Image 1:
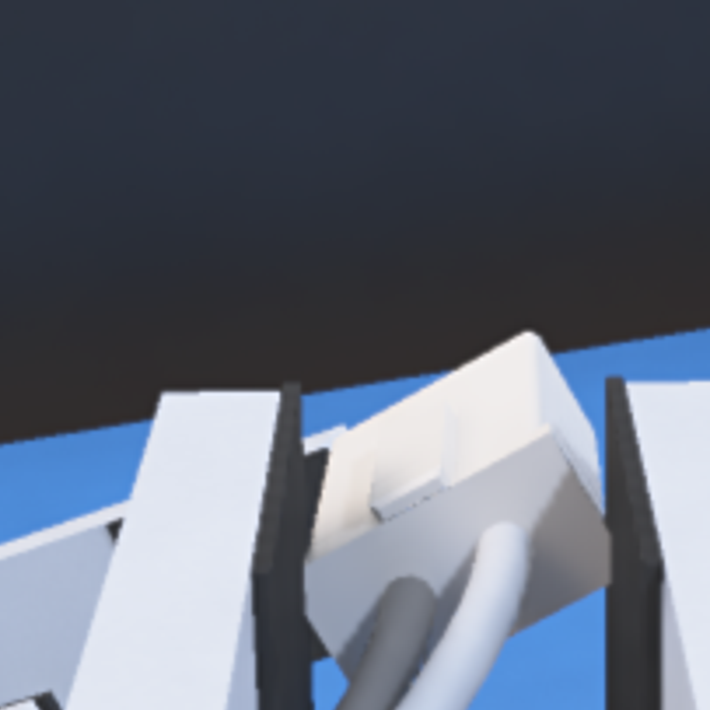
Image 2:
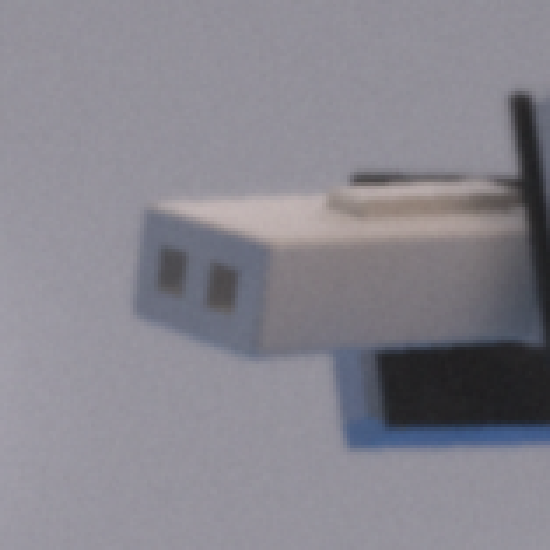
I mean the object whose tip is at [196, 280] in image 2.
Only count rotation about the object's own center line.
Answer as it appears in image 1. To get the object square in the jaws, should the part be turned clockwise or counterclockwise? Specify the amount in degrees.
Clockwise, 29°

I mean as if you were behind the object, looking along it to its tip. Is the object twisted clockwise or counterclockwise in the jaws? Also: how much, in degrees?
Counterclockwise, 29°

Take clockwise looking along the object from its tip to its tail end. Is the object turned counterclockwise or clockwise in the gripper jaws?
Clockwise
